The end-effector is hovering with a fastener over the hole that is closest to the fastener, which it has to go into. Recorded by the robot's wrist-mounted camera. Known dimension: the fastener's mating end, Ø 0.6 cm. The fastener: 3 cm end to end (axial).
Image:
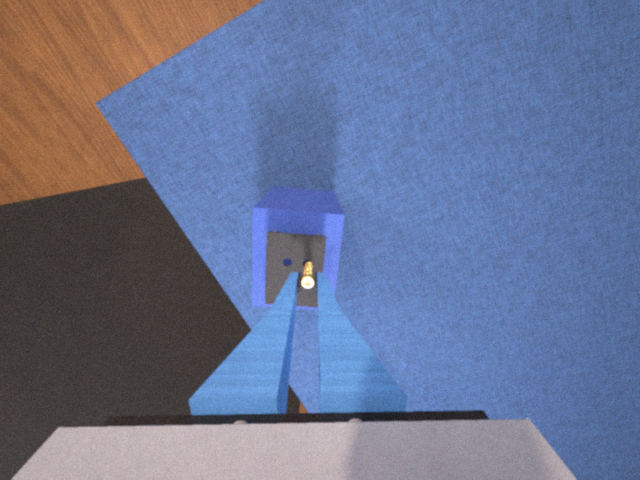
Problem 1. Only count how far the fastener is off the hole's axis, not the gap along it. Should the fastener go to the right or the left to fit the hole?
It should go to the left.
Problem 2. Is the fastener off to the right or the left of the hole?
It's off to the right.
